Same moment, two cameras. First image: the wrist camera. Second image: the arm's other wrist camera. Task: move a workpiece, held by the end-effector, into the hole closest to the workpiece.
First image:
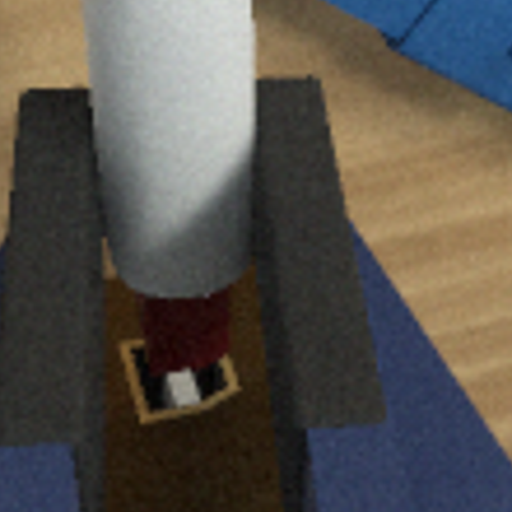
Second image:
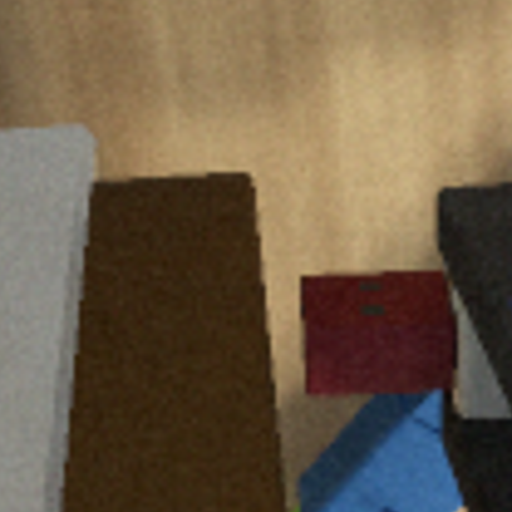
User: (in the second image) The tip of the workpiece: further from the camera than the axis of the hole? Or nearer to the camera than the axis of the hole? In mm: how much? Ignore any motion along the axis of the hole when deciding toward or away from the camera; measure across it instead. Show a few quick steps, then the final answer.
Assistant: The second image: tip at (302, 339), hole at (264, 341)
The first image: tip at (184, 338), hole at (180, 372)
Let g be the gap along the axis, d the offset away from the second image's camera, and s the offset downward in the second image
s ≈ 0.0 mm
In the second image it looks 3.1 mm out along the axis: 1.0 g - 0.02 d = 3.1
In the first image it looks 3.0 mm out along the axis: 0.69 g + 0.65 d - 0.32 s = 3.0
Solving: g = 3.1 mm, d = 1.3 mm
Final answer: further, 1.3 mm

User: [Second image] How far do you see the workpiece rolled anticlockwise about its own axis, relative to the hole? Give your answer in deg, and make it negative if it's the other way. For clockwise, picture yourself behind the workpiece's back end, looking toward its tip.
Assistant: -3
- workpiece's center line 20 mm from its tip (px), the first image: (174, 169)
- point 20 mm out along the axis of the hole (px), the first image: (170, 201)
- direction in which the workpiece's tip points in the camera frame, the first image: [0.01, 0.73, 0.69]
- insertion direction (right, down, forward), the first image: [0.01, 0.76, 0.65]
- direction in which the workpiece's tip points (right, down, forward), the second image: [-0.99, 0.05, 0.09]
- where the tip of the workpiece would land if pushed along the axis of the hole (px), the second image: (264, 341)
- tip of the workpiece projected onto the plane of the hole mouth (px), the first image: (185, 362)

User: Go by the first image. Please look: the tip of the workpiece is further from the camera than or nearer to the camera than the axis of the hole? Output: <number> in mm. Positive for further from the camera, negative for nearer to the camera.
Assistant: 1.2

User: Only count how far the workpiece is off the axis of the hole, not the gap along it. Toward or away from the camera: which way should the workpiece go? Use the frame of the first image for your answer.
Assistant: Toward the camera
